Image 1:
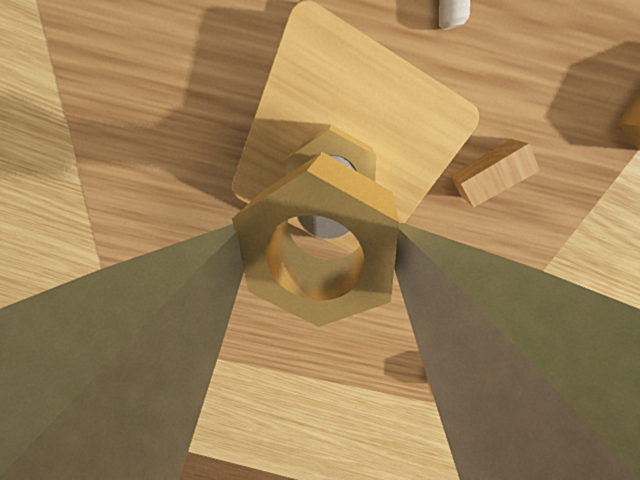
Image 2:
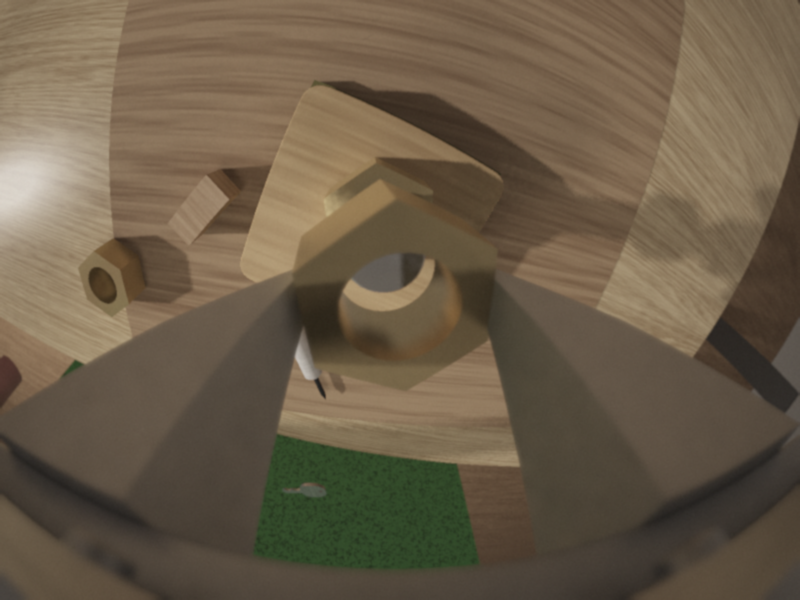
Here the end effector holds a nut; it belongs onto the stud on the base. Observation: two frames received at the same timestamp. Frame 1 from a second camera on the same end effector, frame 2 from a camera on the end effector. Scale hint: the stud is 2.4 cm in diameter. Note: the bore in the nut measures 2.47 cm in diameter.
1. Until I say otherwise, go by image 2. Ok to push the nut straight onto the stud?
Not yet. Swing the nut's tail end 6° left, pivoting on its leading end. Move the nut 1.2 mm away from the camera. Then guide it straight on.
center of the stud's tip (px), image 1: (327, 210)
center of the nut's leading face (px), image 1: (326, 226)
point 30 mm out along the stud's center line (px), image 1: (322, 257)
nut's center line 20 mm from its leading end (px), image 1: (314, 260)
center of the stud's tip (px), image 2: (384, 257)
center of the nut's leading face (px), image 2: (386, 268)
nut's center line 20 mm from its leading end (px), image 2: (401, 310)
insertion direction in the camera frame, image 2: [-0.07, -0.49, 0.87]
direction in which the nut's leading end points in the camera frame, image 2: [-0.17, -0.48, 0.86]
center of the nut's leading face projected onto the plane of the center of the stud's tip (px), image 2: (384, 253)
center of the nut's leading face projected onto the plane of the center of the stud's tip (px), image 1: (327, 213)
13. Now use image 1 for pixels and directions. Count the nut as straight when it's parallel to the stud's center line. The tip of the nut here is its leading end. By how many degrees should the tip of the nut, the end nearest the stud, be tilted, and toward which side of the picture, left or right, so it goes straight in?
6° to the left
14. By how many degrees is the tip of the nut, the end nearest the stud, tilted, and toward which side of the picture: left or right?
6° to the right
